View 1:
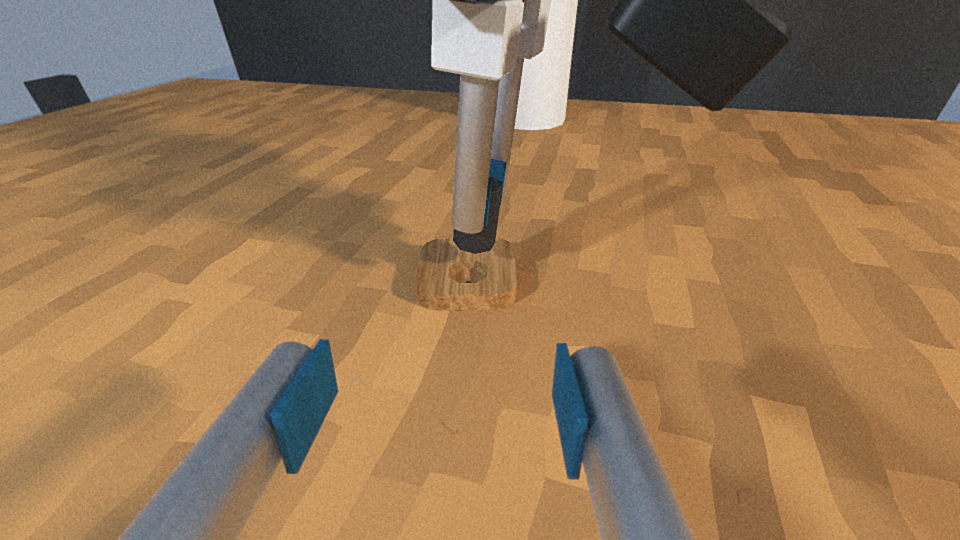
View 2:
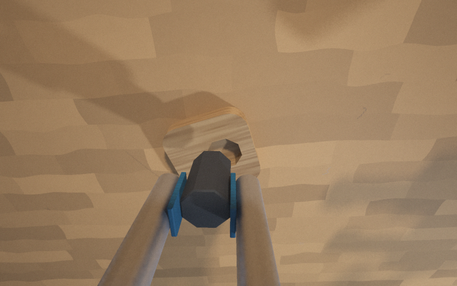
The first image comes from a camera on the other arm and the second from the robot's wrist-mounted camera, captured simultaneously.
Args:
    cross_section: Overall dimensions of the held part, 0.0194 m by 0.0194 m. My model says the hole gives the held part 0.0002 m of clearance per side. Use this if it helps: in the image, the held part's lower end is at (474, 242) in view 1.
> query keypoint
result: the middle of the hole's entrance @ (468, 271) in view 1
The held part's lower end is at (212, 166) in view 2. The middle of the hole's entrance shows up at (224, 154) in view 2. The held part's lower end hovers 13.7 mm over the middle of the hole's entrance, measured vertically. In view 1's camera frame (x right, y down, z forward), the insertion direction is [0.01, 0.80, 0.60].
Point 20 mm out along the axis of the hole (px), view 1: (466, 237)
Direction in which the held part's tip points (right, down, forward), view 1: [-0.10, 0.79, 0.60]
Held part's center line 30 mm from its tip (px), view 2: (205, 207)
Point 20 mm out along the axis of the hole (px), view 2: (223, 176)
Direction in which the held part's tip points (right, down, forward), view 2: [0.02, -0.43, 0.90]
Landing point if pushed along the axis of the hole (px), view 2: (213, 152)
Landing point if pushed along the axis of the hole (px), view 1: (474, 265)

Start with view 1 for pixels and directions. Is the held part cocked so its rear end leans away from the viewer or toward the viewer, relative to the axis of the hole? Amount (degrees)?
Toward, 1 degree

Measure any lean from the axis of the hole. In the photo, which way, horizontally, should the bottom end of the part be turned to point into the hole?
Right

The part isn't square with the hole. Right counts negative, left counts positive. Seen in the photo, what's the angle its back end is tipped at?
-6°

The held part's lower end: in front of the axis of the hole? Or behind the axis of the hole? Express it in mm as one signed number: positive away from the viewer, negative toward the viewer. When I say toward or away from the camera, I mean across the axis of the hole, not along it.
5.2

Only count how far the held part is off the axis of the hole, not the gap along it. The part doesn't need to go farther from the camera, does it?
No, it doesn't.
